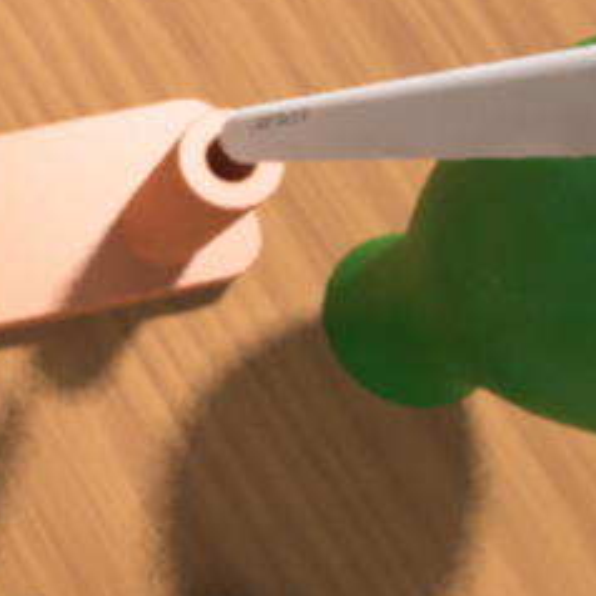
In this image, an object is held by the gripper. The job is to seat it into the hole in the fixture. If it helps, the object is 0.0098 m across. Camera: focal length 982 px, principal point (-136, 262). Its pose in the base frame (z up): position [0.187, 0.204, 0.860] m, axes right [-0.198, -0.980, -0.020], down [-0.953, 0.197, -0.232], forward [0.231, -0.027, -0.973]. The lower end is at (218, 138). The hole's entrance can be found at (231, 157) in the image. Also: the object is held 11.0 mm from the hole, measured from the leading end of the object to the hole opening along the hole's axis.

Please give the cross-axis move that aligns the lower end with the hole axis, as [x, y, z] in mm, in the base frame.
[-1.4, -6.2, 0.0]
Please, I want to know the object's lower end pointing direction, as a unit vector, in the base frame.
[0.31, -0.08, -0.95]
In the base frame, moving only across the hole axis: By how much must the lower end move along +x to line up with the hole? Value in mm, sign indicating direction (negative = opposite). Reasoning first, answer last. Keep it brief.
Move right ≈ 6.3 mm, along [-0.20, -0.98, 0.00]
Move down in the image ≈ 0.1 mm, along [-0.98, 0.20, 0.00]
x: 6.3 × -0.2 + 0.1 × -0.98 = -1.4 mm
Answer: -1.4
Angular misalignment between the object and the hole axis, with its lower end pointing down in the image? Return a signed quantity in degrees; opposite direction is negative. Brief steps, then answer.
Lower end at (218, 138)
50 mm back along its center line: (329, 127)
If it were straight, that would be at (331, 17)
The difference has a component of 103.2 px down in the image
At about 6.41 px/mm, that's 103.2 / 6.41 = 16.1 mm
Its top leans asin(16.1 / 50) = 19° that way, so its lower end points up in the image
Answer: -19
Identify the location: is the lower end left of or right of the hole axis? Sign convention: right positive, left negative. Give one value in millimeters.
-6.3
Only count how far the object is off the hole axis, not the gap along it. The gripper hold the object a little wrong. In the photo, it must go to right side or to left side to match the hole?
Right side
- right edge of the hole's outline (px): (257, 157)
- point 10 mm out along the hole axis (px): (249, 140)
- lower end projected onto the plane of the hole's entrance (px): (200, 157)
